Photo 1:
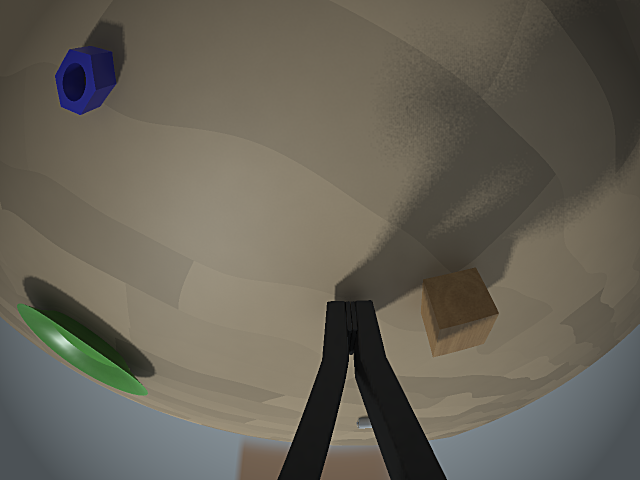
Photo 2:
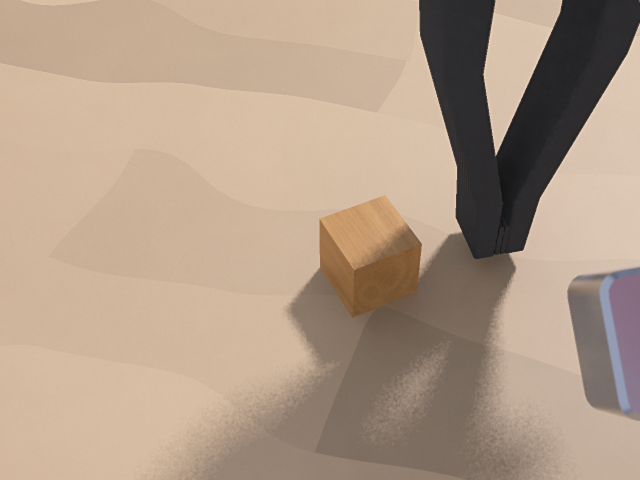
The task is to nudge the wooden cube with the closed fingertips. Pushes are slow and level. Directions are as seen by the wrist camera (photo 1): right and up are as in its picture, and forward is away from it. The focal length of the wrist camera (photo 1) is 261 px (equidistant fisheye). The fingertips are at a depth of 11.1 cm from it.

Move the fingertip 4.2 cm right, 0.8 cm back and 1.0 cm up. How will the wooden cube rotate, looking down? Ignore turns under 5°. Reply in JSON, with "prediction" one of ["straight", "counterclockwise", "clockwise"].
{"prediction": "clockwise"}
